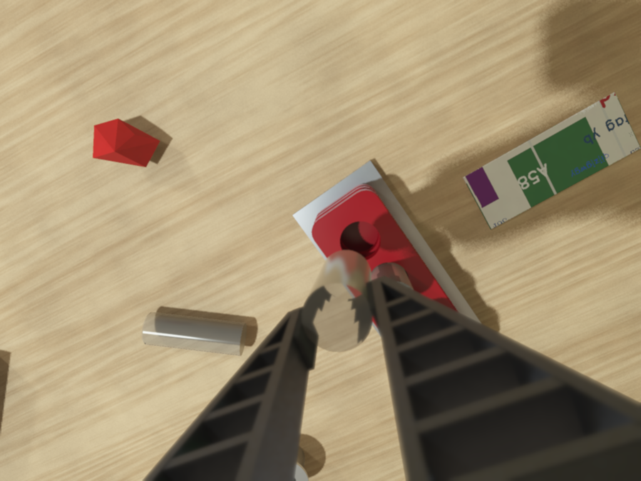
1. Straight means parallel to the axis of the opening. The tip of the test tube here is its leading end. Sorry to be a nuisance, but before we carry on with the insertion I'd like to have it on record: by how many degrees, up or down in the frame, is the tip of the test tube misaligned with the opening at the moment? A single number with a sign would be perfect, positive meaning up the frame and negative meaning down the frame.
-4°
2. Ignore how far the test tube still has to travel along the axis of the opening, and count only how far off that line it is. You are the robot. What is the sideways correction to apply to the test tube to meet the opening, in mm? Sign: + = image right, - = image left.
+7 mm
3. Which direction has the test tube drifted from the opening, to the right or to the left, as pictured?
It has drifted to the left.
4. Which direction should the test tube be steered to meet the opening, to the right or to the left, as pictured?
It should be steered to the right.
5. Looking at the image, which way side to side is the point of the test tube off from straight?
Right
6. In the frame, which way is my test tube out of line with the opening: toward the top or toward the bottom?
bottom
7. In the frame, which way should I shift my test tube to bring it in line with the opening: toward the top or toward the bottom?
top
